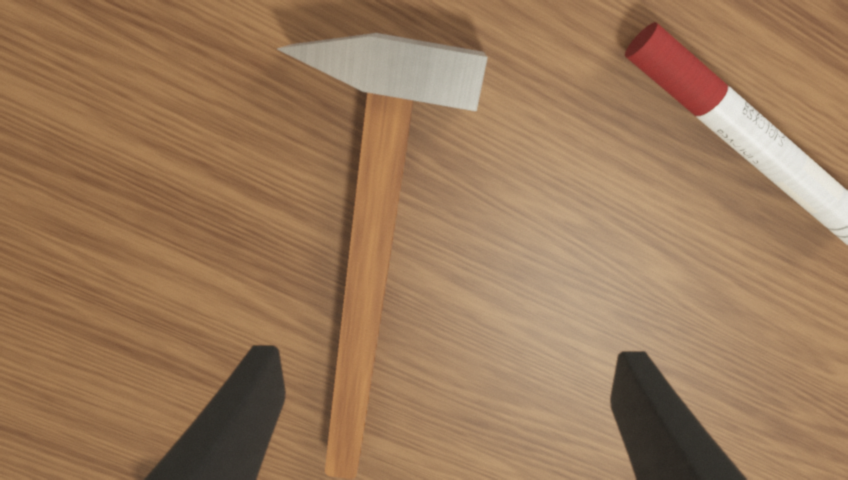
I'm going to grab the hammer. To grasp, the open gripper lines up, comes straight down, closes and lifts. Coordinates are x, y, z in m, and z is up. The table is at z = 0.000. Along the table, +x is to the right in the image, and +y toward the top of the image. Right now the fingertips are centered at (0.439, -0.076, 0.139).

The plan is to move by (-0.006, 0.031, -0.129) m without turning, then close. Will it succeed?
Yes
